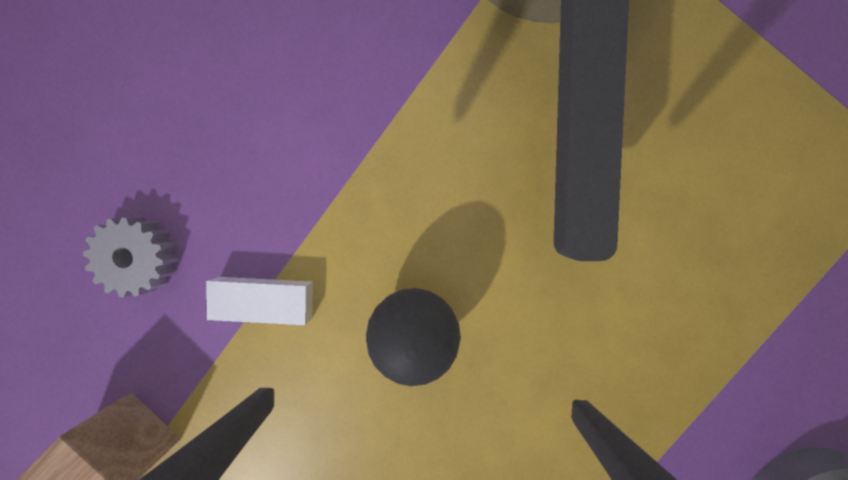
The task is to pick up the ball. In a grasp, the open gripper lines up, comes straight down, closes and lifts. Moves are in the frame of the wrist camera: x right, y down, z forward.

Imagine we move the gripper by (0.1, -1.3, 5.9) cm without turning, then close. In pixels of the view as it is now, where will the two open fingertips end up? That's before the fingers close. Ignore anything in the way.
(325, 320) and (524, 328)

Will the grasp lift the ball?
Yes.

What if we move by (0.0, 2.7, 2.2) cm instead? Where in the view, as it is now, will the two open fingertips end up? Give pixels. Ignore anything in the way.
(297, 438) and (548, 448)

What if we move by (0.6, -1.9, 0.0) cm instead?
(290, 344) and (588, 355)

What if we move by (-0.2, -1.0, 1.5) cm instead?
(285, 355) and (549, 365)

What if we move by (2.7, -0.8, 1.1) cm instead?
(358, 364) and (630, 375)
